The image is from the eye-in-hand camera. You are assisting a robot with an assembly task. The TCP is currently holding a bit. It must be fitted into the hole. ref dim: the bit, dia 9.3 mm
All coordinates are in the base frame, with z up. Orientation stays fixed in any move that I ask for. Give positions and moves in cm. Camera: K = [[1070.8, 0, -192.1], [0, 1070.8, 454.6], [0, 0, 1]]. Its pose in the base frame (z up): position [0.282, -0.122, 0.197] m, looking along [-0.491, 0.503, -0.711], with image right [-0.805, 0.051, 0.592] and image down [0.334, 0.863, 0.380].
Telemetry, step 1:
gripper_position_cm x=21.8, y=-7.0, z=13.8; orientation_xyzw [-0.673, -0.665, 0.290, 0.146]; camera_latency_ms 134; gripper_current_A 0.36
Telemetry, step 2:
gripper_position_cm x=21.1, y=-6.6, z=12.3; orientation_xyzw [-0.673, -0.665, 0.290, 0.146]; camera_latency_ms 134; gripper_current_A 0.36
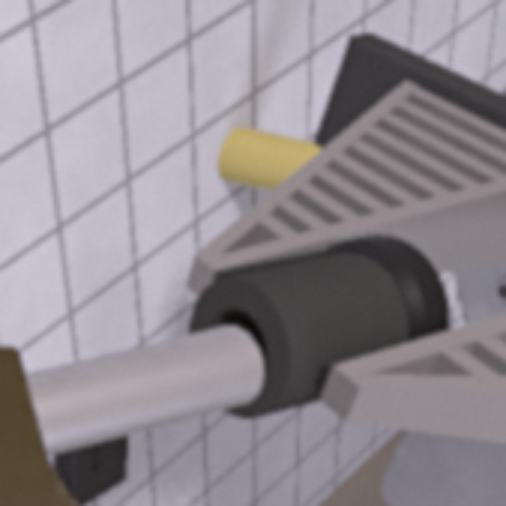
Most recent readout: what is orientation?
[-0.673, -0.665, 0.290, 0.146]
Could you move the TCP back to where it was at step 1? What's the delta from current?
x=0.7, y=-0.4, z=1.5
